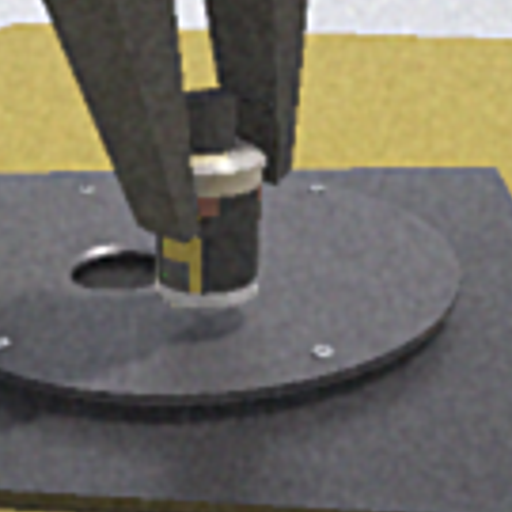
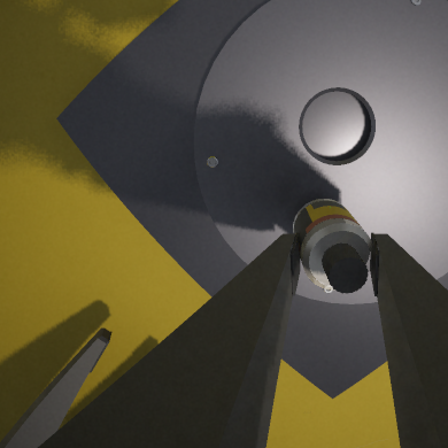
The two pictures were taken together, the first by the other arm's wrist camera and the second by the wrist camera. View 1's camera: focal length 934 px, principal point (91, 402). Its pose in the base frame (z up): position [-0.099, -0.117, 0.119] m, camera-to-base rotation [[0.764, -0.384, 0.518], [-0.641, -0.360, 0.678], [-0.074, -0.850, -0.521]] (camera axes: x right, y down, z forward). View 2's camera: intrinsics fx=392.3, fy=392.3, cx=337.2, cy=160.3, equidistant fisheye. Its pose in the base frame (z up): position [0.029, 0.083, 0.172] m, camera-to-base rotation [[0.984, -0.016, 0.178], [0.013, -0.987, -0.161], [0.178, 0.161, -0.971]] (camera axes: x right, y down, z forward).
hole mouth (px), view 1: (121, 266)
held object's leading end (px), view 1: (206, 294)
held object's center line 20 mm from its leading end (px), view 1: (207, 216)
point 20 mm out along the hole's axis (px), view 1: (117, 198)
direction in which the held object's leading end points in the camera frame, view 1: [0.05, 0.86, 0.51]
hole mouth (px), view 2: (338, 126)
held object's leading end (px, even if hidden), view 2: (322, 225)
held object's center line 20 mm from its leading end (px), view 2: (331, 243)
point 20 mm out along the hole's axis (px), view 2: (347, 130)
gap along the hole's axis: 7 mm
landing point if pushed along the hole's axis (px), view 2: (319, 221)
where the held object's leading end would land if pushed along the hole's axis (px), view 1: (206, 318)
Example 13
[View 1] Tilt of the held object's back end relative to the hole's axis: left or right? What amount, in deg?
1° right
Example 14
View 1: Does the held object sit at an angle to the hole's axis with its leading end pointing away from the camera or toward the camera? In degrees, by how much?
1° toward
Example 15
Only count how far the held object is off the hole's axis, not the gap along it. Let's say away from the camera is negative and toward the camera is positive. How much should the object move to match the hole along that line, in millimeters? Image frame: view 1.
-35 mm
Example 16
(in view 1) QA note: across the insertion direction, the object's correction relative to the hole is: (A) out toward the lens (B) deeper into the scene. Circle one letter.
B
